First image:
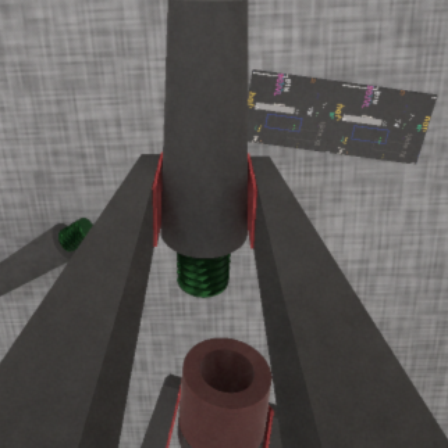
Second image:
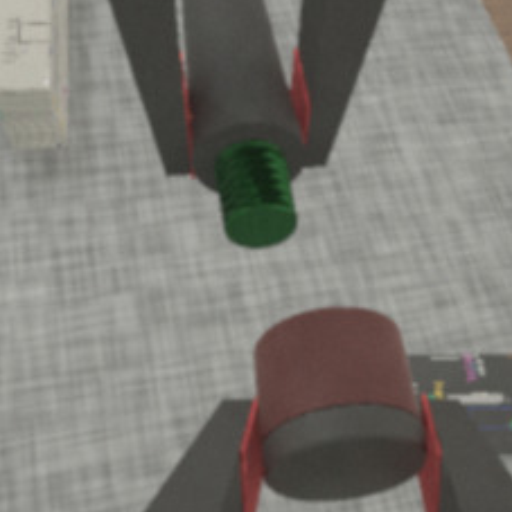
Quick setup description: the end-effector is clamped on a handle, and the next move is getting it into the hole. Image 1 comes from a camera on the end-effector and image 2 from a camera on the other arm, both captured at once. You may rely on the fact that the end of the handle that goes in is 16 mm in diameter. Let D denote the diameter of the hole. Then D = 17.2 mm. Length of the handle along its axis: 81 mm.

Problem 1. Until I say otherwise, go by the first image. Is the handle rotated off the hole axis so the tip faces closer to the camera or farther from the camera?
farther

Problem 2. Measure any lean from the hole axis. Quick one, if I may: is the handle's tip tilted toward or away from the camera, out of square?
Away

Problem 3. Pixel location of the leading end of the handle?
x=203, y=280

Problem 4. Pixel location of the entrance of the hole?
x=227, y=369

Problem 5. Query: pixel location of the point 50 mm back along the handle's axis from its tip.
x=205, y=123

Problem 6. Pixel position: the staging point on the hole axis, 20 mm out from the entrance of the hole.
x=233, y=313

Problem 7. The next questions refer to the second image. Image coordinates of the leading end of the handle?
x=261, y=229

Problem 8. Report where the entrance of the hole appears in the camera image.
x=328, y=350

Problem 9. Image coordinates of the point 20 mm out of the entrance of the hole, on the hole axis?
x=315, y=266

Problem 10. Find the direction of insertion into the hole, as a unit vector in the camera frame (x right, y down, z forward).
[0.14, 0.84, -0.53]

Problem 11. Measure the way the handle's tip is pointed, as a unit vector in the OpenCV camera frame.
[0.19, 0.89, -0.41]

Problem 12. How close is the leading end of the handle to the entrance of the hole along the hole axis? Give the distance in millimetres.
30 mm

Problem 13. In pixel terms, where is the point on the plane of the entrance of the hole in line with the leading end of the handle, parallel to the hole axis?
x=274, y=353

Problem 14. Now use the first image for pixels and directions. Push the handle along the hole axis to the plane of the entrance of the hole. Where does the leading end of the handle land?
x=195, y=366
